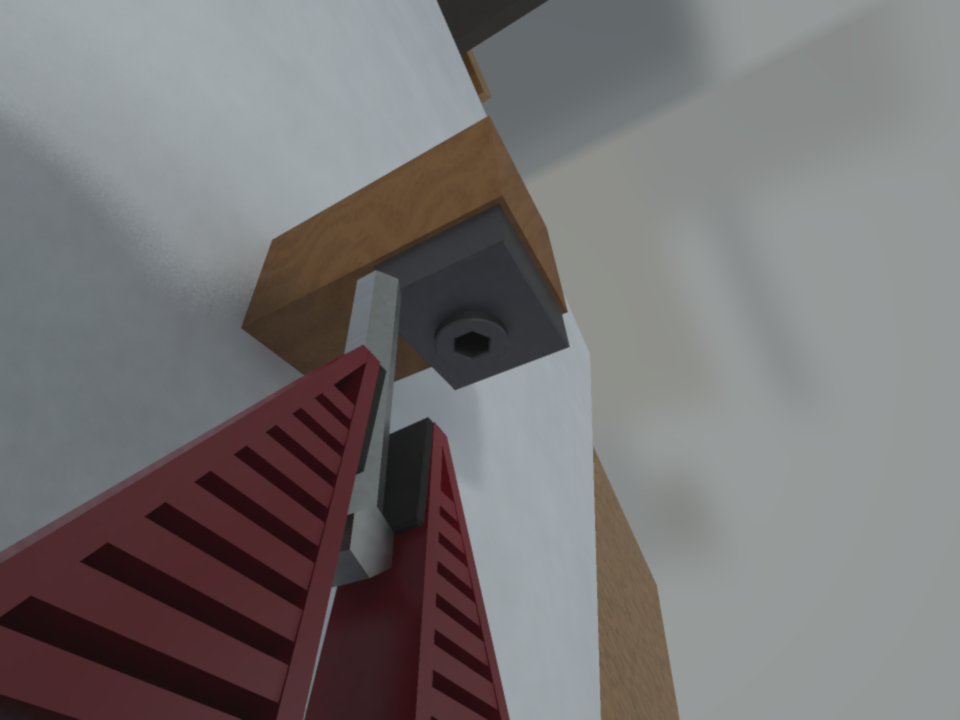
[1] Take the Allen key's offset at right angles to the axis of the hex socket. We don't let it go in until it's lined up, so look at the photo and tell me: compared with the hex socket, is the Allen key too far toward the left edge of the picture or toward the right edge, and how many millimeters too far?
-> Toward the left edge, 18.5 mm
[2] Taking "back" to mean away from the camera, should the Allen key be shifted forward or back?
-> back
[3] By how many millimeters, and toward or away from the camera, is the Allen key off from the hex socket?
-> 21.1 mm toward the camera.
